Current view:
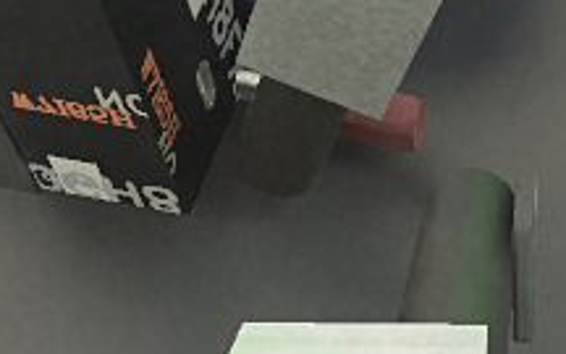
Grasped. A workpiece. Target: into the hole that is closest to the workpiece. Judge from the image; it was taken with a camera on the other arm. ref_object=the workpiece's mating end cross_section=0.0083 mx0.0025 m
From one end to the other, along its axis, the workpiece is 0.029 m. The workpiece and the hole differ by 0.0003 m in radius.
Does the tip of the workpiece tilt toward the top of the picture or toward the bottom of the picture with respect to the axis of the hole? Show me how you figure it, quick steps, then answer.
Tip at (239, 84)
20 mm back along its center line: (364, 113)
If it were straight, that would be at (363, 105)
The difference has a component of 7.9 px toward the bottom of the picture
At about 6.51 px/mm, that's 7.9 / 6.51 = 1.2 mm
Its rear end leans asin(1.2 / 20) = 3° that way, so its tip points toward the top of the picture
So: Up
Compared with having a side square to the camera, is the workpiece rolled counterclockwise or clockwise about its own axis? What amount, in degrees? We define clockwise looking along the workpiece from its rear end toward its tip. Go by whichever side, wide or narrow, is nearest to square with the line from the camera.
21° clockwise
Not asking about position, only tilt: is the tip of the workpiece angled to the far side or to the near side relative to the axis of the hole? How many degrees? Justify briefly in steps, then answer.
Tip at (239, 84)
20 mm back along its center line: (364, 113)
If it were straight, that would be at (363, 105)
The difference has a component of 3.1 px to the far side
At about 1.81 px/mm, that's 3.1 / 1.81 = 1.7 mm
Its rear end leans asin(1.7 / 20) = 5° that way, so its tip points to the near side
So: 5° to the near side
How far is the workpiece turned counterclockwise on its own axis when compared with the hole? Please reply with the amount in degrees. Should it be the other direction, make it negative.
12
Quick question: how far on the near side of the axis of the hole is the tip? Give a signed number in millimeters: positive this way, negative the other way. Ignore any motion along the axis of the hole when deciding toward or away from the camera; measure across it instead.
-1.6
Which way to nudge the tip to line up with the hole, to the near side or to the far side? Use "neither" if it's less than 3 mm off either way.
neither
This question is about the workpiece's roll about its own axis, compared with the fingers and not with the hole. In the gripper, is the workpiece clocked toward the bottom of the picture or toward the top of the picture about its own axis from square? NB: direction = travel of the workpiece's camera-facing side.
Down
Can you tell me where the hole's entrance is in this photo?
(206, 85)
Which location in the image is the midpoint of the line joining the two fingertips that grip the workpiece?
(296, 108)
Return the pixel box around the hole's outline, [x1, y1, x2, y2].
[197, 63, 214, 106]
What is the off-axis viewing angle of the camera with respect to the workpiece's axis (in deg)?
75
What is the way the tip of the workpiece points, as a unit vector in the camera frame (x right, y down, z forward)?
[-0.97, -0.23, 0.06]
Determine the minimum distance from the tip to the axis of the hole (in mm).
1.9
